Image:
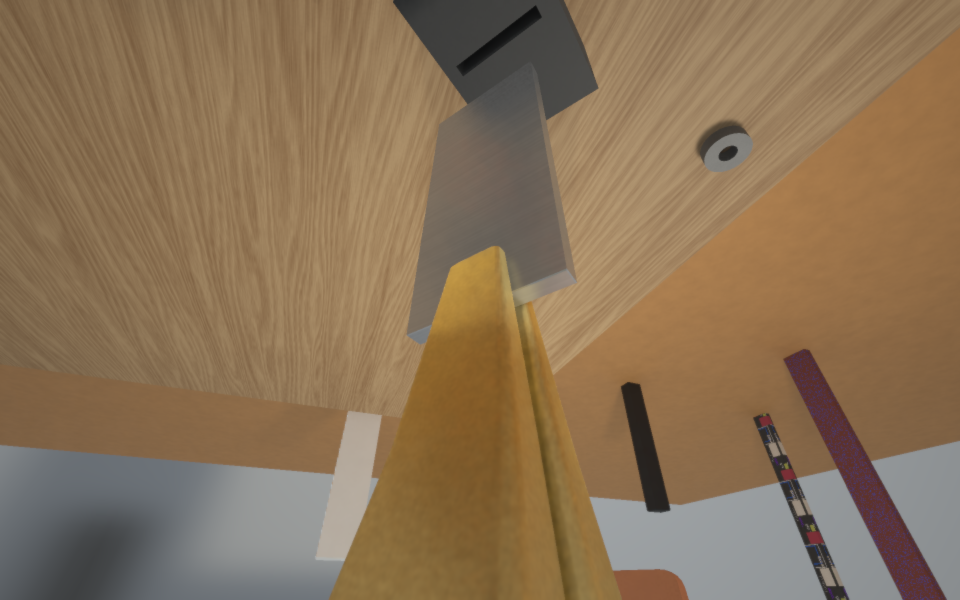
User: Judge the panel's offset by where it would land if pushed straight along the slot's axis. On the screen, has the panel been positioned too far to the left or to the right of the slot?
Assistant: It has been positioned too far to the left.
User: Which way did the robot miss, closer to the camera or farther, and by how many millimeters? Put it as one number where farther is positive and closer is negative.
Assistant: +2.9 mm
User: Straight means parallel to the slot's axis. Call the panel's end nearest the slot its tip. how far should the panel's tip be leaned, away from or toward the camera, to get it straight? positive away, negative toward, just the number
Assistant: -2°
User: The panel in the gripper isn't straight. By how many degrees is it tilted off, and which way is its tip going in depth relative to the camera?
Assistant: 2°, tip away from the camera
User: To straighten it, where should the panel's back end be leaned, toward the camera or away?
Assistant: It should be leaned away from the camera.
